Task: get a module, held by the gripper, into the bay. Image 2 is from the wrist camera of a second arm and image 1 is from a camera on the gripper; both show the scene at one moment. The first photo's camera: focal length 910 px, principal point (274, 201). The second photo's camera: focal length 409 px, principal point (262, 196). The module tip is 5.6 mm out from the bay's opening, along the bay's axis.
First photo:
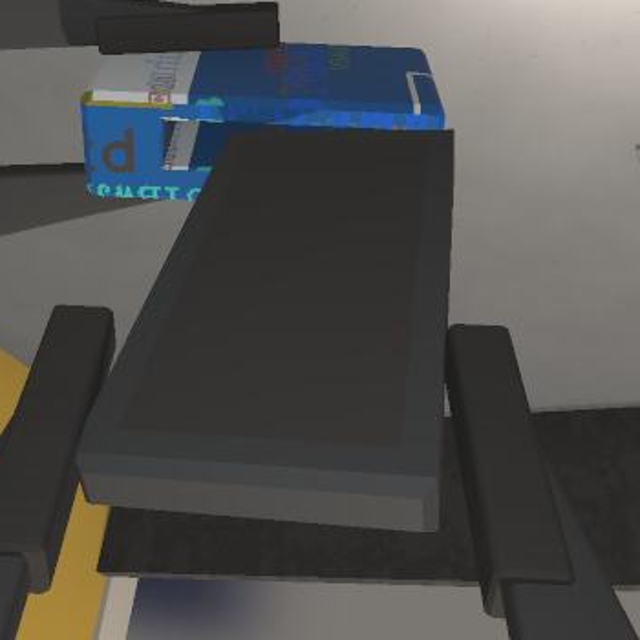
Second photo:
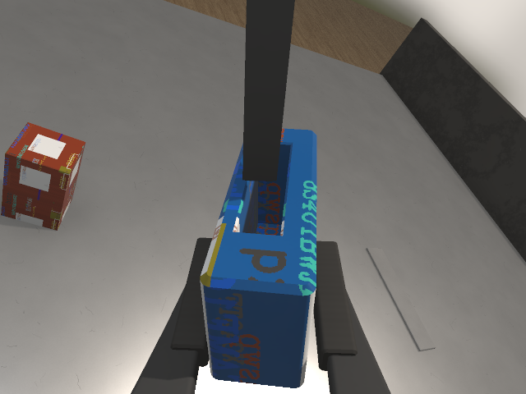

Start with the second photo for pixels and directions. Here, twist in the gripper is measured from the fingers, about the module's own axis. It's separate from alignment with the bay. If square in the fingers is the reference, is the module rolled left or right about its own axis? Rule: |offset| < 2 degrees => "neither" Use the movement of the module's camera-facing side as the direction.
right
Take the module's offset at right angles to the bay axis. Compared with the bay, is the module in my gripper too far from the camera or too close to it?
It's too far from the camera.
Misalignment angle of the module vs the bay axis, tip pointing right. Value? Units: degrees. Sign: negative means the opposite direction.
-2
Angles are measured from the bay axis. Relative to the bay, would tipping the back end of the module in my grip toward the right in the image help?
No
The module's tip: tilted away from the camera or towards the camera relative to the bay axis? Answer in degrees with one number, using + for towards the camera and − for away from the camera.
-9
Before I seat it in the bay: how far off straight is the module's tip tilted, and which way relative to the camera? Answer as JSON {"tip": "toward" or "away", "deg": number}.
{"tip": "away", "deg": 9}
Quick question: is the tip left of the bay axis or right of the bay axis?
left
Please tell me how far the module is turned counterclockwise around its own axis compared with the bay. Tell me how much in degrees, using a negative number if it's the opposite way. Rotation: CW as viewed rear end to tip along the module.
8
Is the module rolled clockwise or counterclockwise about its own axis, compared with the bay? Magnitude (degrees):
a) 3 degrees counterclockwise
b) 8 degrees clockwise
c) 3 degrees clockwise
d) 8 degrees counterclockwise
d
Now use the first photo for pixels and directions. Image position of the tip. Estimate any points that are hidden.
(341, 146)
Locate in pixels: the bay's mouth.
(272, 148)
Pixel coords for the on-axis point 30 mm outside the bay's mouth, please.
(265, 236)
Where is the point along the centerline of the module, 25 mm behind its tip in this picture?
(320, 226)
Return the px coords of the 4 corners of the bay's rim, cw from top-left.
(161, 120), (384, 130), (380, 176), (162, 166)
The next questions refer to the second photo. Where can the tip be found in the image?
(258, 135)
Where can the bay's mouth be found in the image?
(267, 180)
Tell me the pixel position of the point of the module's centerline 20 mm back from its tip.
(262, 62)
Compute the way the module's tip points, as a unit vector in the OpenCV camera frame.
[-0.05, 0.71, 0.70]
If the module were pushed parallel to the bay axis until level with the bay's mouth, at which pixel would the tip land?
(258, 154)
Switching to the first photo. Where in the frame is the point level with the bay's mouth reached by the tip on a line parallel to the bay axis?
(340, 132)
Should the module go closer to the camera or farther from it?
Farther
